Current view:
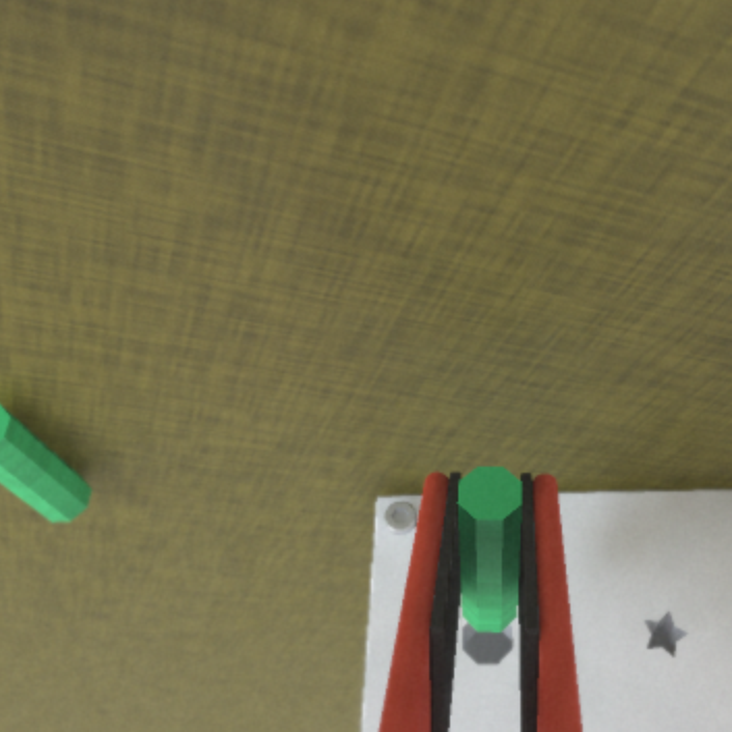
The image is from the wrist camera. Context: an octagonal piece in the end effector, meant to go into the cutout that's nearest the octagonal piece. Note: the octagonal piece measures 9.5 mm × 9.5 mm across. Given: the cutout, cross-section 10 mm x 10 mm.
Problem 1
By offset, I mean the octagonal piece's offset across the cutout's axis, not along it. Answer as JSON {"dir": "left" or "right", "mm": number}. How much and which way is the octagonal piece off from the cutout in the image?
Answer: {"dir": "right", "mm": 1.3}
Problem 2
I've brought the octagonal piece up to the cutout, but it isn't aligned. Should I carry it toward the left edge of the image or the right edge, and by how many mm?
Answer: The left edge, 1.3 mm
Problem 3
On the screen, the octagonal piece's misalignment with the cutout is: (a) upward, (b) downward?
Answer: (b) downward
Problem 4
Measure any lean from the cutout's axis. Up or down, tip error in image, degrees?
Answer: Down 13°
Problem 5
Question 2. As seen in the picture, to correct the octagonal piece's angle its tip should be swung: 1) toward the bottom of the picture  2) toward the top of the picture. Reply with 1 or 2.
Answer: 2
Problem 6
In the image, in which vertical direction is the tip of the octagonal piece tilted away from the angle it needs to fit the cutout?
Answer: Down
